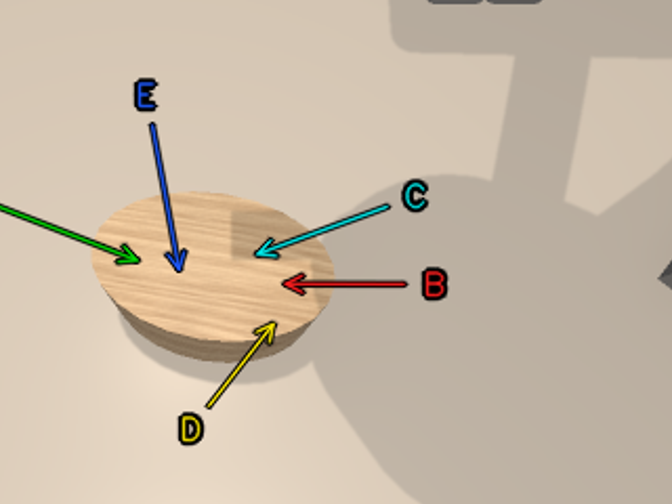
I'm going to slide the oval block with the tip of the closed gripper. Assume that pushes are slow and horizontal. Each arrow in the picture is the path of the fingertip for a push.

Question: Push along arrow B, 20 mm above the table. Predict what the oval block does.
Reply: It slides along with almost no turn.

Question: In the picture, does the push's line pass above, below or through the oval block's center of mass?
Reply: Through it

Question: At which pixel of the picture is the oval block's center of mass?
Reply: (212, 286)

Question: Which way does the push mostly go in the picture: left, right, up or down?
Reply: left

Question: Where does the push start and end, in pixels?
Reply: From (404, 284) to (285, 284)
